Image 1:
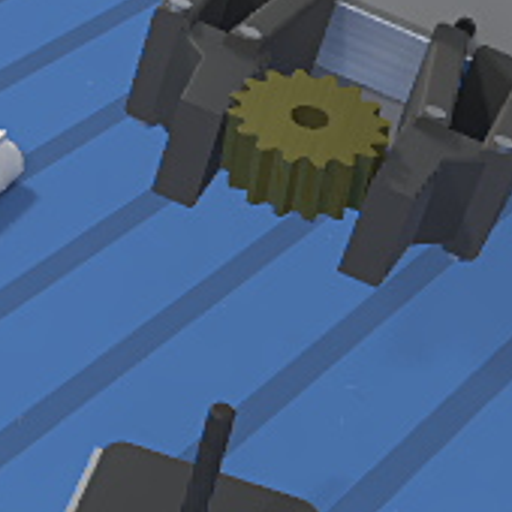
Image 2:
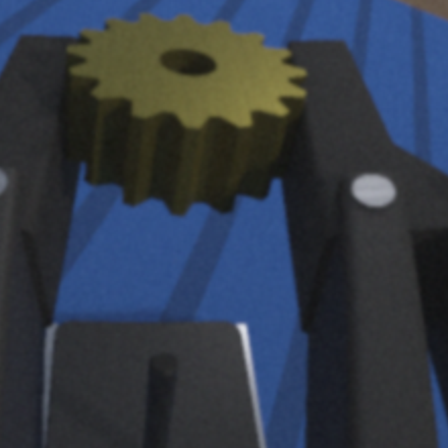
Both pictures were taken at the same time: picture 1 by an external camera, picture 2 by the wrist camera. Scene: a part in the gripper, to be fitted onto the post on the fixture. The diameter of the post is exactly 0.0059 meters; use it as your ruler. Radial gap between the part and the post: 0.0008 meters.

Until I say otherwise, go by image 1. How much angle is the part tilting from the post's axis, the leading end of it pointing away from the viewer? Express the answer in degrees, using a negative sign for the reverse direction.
+5
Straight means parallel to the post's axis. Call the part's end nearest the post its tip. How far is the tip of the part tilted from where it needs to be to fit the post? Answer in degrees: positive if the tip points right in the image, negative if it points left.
+4°
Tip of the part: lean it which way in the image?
Left
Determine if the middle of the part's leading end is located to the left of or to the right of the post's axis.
Right
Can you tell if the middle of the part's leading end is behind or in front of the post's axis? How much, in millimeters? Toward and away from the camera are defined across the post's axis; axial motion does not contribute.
Behind, 1.7 mm
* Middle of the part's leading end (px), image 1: (299, 171)
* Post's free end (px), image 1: (223, 408)
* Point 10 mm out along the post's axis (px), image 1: (233, 372)
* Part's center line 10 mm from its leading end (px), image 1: (307, 129)
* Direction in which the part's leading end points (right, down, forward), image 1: [-0.20, 0.70, 0.69]
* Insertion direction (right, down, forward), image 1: [-0.28, 0.73, 0.62]
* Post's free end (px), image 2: (163, 362)
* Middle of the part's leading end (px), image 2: (175, 143)
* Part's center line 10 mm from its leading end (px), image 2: (185, 81)
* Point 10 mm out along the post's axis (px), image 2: (166, 335)
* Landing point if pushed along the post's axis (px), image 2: (156, 369)
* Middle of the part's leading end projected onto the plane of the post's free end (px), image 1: (231, 406)
